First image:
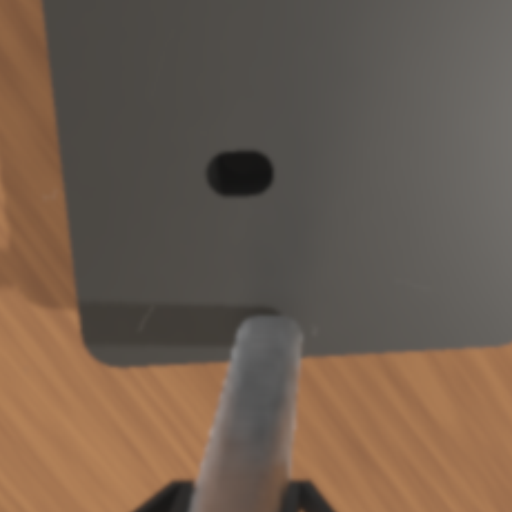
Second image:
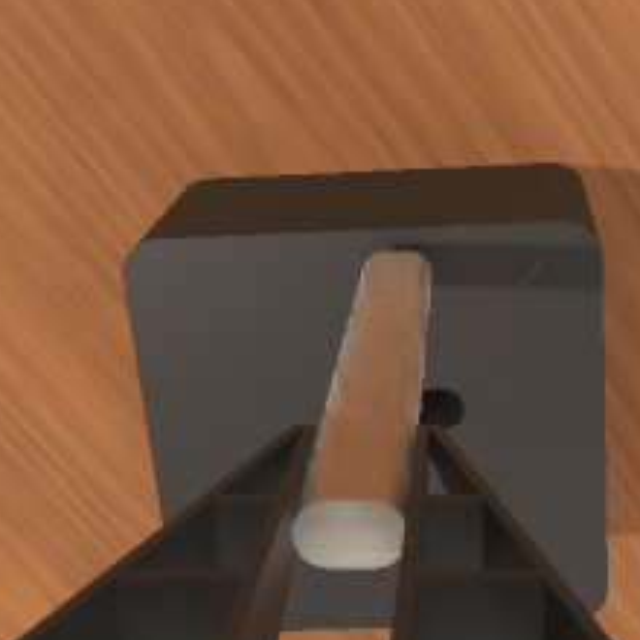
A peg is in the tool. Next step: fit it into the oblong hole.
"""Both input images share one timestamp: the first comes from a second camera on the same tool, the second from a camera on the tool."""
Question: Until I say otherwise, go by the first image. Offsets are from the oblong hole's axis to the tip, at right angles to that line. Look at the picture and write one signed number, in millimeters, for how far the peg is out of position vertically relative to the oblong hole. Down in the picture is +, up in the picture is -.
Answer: +32.9 mm

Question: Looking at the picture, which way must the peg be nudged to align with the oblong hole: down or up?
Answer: Up

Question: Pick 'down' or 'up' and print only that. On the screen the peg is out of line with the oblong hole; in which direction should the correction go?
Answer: up

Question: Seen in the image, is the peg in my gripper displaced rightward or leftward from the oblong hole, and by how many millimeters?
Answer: Rightward, 5.9 mm

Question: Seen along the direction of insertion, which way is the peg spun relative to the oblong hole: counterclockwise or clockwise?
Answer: It's spun clockwise.

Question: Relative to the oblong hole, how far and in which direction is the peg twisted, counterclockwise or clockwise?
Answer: It's twisted 3° clockwise.

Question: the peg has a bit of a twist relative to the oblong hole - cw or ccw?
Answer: cw

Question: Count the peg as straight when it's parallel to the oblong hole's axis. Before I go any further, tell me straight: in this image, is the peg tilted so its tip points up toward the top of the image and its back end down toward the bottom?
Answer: Yes

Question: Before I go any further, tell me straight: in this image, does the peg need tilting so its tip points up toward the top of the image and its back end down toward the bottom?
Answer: No

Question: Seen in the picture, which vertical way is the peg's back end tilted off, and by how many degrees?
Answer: Down, 2°
